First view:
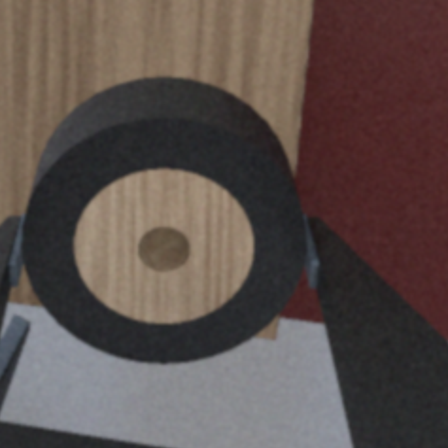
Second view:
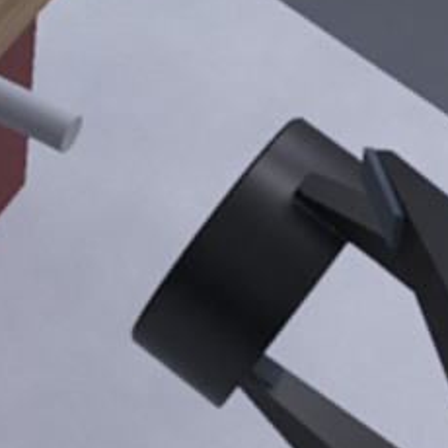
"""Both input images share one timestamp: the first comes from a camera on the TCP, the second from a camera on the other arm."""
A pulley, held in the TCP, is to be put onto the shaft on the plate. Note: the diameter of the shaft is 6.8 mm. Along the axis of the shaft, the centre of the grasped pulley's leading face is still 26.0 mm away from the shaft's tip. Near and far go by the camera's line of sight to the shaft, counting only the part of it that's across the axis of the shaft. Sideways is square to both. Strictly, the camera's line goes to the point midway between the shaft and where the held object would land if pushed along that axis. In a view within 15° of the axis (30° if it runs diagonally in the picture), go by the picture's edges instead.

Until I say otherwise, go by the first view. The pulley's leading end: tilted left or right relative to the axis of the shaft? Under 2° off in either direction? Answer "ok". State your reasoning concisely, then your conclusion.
Leading end at (164, 196)
10 mm back along its center line: (164, 224)
If it were straight, that would be at (152, 218)
The difference has a component of 12.8 px right
At about 6.01 px/mm, that's 12.8 / 6.01 = 2.1 mm
Its tail end leans asin(2.1 / 10) = 12° that way, so its leading end points left
Answer: Left
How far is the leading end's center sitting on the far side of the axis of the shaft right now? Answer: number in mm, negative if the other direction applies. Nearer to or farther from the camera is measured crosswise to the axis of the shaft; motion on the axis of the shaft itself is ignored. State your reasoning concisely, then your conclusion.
The first view: leading end at (164, 196), shaft at (146, 156)
The second view: leading end at (213, 226), shaft at (71, 134)
Let g be the gap along the axis, d the offset away from the first view's camera, and s the offset to the right in the first view
s ≈ 6.7 mm
In the first view it looks 4.3 mm out along the axis: 0.39 g + 0.92 d - 0.04 s = 4.3
In the second view it looks 27.2 mm out along the axis: 0.96 g - 0.26 d + 0.13 s = 27.2
Solving: g = 25.8 mm, d = -6.0 mm
Answer: -6.0
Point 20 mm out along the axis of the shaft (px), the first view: (123, 191)
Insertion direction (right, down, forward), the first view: [0.19, -0.36, 0.92]
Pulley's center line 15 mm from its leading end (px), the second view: (288, 283)
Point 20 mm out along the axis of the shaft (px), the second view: (180, 187)
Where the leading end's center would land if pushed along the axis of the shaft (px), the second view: (75, 158)
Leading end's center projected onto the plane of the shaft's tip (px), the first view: (188, 149)
